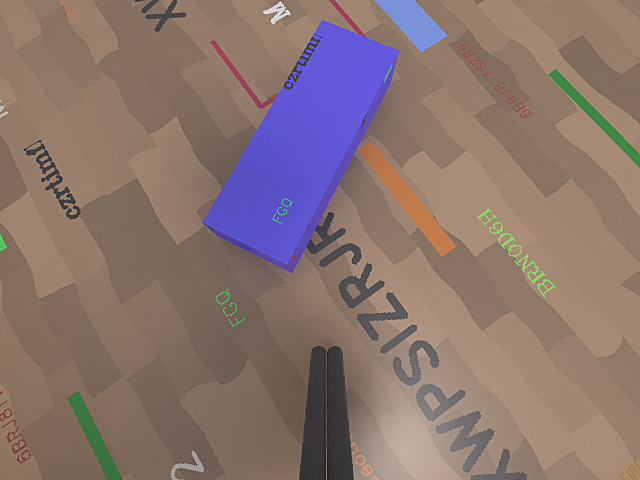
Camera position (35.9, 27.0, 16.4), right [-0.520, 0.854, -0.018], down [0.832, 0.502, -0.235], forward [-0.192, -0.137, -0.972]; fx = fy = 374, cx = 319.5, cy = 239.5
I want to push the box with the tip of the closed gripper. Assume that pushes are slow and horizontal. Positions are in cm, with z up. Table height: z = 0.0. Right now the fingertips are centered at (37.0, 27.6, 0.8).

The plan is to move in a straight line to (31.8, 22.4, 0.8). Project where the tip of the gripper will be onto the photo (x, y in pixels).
(286, 193)

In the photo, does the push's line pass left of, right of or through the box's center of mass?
Left of it

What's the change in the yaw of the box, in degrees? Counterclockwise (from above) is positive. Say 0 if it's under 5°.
-24
